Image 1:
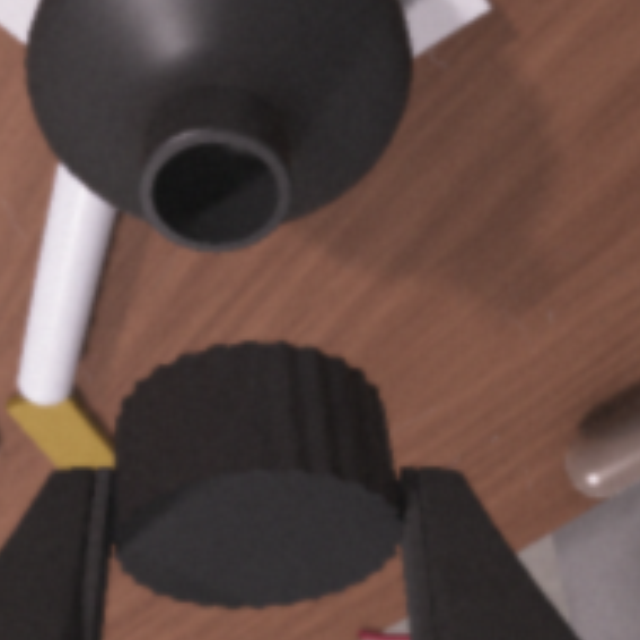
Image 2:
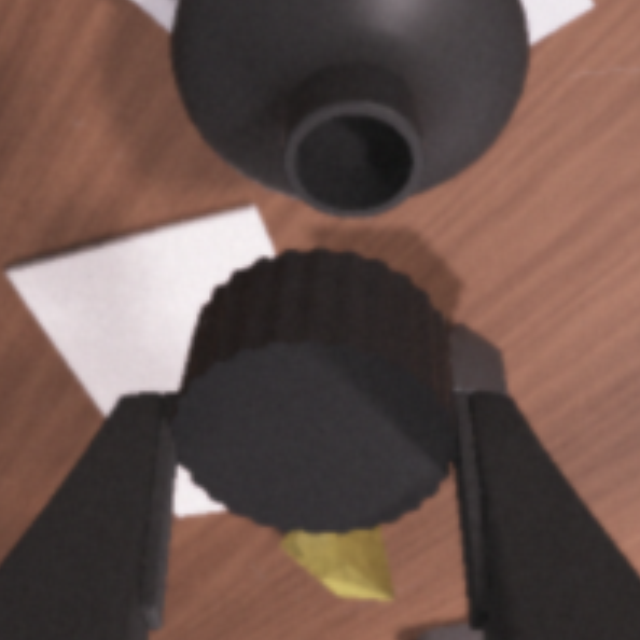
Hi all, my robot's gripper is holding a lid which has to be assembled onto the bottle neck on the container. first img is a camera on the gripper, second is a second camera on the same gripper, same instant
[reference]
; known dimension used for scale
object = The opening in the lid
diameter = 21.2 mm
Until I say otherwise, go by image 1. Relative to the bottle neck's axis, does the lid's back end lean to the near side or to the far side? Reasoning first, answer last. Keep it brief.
If it were straight, the lid would be seen about 50° from end-on
It's seen about 55° from end-on
Its back end leans 55 - 50 = 5° to the far side, so its leading end points to the near side
Final answer: far side

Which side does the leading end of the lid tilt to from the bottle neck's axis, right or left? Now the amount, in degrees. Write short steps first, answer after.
Leading end at (250,428)
10 mm back along its center line: (256,516)
If it were straight, that would be at (252,511)
The difference has a component of 4.8 px right
At about 10.73 px/mm, that's 4.8 / 10.73 = 0.4 mm
Its back end leans asin(0.4 / 10) = 2° that way, so its leading end points left
Final answer: left, 2 degrees

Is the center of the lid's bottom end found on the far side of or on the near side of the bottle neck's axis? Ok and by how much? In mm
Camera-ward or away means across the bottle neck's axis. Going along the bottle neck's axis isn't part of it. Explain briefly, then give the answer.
Image 1: leading end at (250,428), bottle neck at (215,195)
Image 2: leading end at (320,353), bottle neck at (353,164)
Let g be the gap along the axis, d the offset away from image 1's camera, and s the offset to the right in image 1
s ≈ 4.0 mm
In image 1 it looks 22.7 mm out along the axis: 0.59 g + 0.81 d - 0.02 s = 22.7
In image 2 it looks 19.3 mm out along the axis: 0.56 g - 0.82 d - 0.06 s = 19.3
Solving: g = 36.8 mm, d = 1.3 mm
Final answer: far side, 1.3 mm
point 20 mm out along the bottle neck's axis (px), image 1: (212,302)
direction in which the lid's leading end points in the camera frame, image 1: [-0.06, -0.86, 0.50]
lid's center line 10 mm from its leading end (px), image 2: (315,422)
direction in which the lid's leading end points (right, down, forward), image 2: [0.06, -0.73, 0.68]
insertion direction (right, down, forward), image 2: [0.02, -0.78, 0.62]
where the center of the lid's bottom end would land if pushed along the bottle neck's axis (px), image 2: (324,154)
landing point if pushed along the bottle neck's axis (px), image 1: (247,204)

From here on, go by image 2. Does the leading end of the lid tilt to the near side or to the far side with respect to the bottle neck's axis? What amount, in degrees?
far side, 5 degrees

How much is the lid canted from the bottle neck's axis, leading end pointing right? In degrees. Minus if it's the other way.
2
